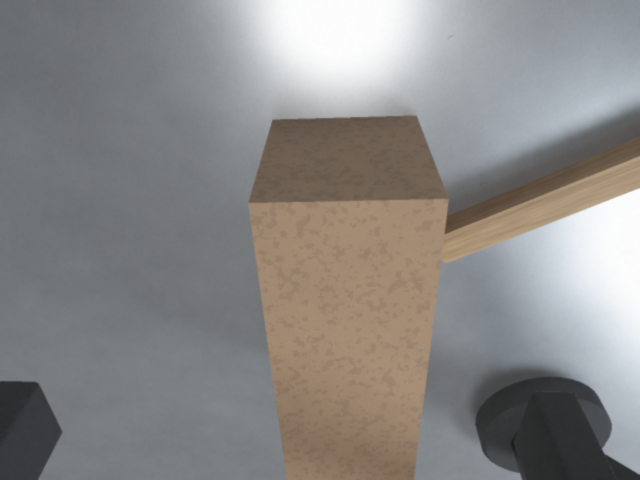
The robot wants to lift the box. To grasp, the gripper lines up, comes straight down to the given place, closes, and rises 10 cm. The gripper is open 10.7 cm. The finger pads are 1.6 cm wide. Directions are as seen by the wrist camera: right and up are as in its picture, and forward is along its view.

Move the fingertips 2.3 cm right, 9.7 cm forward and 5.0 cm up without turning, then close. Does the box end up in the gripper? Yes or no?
Yes

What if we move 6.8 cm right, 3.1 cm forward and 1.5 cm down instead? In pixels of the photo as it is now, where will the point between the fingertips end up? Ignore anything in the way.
[527, 428]

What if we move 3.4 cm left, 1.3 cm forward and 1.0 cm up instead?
[153, 354]

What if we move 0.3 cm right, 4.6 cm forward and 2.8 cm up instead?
[302, 273]

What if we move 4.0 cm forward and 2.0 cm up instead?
[295, 302]

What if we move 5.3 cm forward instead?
[296, 356]

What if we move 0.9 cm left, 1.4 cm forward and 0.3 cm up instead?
[252, 381]

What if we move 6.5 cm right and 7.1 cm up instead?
[570, 102]
